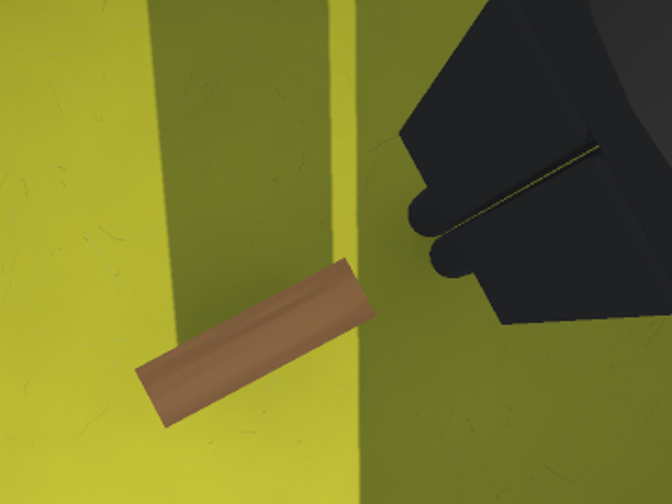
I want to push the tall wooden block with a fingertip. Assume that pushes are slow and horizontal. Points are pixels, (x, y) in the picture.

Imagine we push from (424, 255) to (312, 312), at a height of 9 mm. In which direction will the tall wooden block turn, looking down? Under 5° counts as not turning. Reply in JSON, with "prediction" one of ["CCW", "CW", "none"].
{"prediction": "none"}
